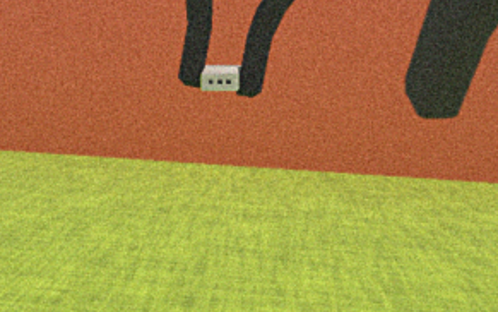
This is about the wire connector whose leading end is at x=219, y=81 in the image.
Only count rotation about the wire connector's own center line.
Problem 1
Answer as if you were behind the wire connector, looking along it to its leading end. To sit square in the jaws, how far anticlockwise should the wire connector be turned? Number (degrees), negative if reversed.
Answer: 11
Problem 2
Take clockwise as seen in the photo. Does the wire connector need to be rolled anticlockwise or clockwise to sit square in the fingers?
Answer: clockwise
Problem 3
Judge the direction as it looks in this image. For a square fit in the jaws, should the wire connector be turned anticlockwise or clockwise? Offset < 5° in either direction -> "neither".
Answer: clockwise
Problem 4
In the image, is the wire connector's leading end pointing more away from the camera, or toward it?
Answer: toward
